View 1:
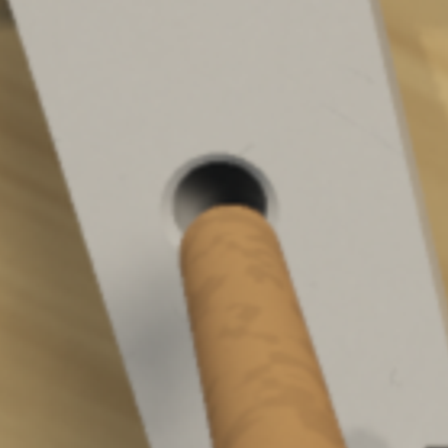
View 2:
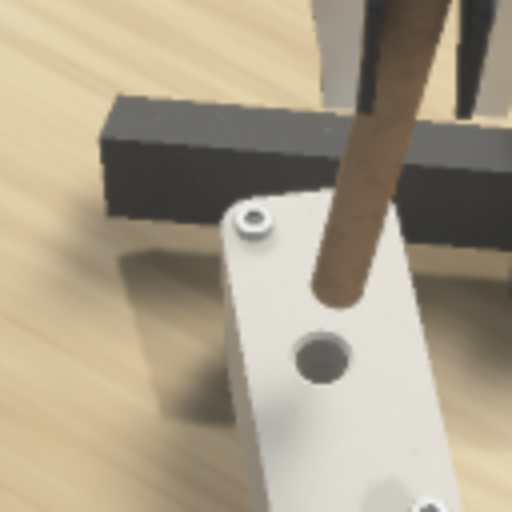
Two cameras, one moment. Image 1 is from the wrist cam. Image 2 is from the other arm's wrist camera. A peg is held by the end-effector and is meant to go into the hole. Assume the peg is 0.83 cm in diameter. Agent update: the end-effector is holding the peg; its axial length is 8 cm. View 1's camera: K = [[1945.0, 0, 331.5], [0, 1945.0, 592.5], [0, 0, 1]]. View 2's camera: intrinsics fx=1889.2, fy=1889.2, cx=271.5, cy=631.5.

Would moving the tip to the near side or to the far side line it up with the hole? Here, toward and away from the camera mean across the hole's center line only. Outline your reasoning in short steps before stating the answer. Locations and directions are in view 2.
View 2: tip at [337, 287], hole at [321, 358]
View 1: tip at [229, 255], hole at [219, 211]
Let g be the gap along the axis, d the offset away from view 2's camera, and s the offset to the right in view 2
s ≈ 1.7 mm
In view 2 it looks 10.9 mm out along the axis: 0.55 g + 0.84 d = 10.9
In view 1 it looks 3.4 mm out along the axis: 0.32 g - 0.93 d - 0.17 s = 3.4
Solving: g = 17.0 mm, d = 1.9 mm
So: Near side

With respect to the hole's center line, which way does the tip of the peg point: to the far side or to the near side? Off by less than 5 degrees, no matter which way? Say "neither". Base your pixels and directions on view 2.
neither

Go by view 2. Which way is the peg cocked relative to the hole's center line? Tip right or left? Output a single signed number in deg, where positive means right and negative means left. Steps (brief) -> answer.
Tip at [337, 287]
50 mm back along its center line: [400, 59]
If it were straight, that would be at [353, 58]
The difference has a component of 47.4 px right
At about 7.76 px/mm, that's 47.4 / 7.76 = 6.1 mm
Its back end leans asin(6.1 / 50) = 7° that way, so its tip points left
So: -7

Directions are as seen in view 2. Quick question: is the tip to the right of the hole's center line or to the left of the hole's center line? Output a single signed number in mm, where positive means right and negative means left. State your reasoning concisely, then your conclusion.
Tip at [337, 287], hole at [321, 358]
Gap along the axis ≈ 17.0 mm
Pushed straight in, it lands at [332, 349]
Its miss has a component of 10.3 px right
Scale that way ≈ 6.22 px/mm
Offset = 10.3 / 6.22 = 1.7 mm
So: 1.7
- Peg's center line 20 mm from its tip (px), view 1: [252, 346]
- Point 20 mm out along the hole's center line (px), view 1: [208, 291]
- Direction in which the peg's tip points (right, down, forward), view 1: [-0.13, -0.47, 0.87]
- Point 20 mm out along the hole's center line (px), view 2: [326, 284]
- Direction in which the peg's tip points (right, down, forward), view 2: [-0.13, 0.42, 0.90]
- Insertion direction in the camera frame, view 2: [-0.01, 0.42, 0.91]
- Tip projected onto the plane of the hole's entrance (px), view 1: [237, 190]

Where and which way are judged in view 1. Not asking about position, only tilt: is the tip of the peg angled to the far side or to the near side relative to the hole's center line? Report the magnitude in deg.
2 degrees to the far side
